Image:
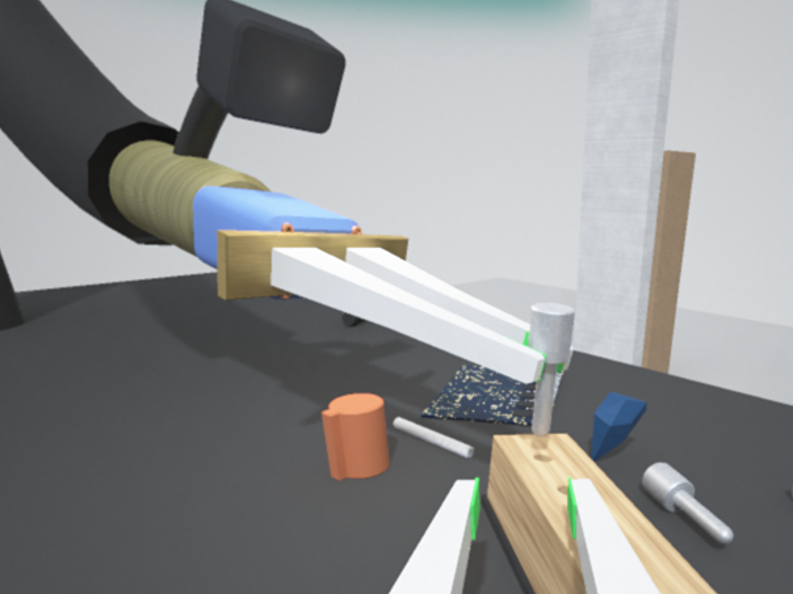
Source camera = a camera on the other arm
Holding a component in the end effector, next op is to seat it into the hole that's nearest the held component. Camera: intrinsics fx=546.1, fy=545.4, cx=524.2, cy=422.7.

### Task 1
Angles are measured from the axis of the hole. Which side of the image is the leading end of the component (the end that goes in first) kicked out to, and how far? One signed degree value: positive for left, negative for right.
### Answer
-1.8°
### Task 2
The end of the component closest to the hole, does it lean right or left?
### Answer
It leans right.
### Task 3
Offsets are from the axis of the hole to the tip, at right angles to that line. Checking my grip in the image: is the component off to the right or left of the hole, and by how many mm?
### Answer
Left, 2.2 mm
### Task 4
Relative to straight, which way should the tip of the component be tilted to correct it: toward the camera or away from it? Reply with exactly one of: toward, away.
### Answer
toward
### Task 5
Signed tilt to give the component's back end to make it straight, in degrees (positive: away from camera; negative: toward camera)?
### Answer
+2.7°
